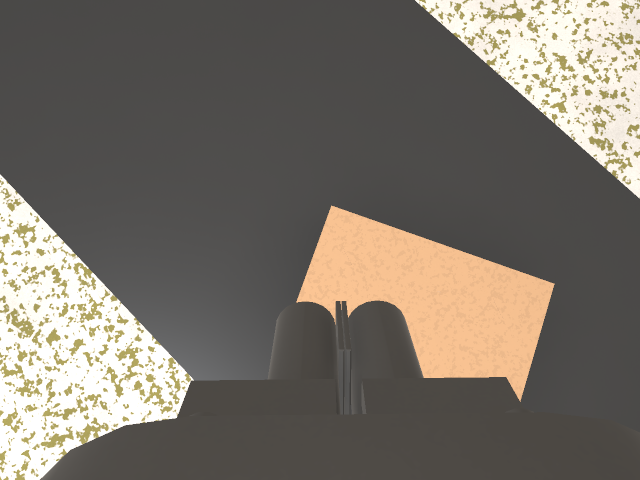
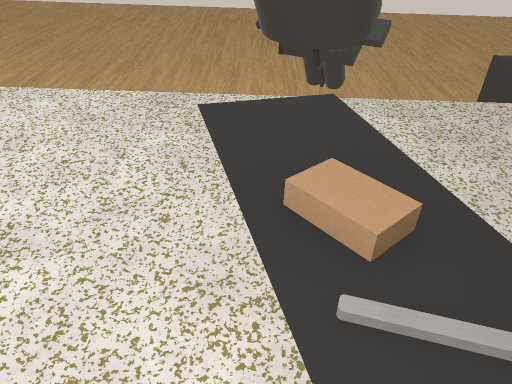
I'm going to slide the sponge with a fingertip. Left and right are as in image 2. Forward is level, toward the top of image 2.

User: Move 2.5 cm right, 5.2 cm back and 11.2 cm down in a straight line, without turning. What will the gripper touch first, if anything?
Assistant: The sponge
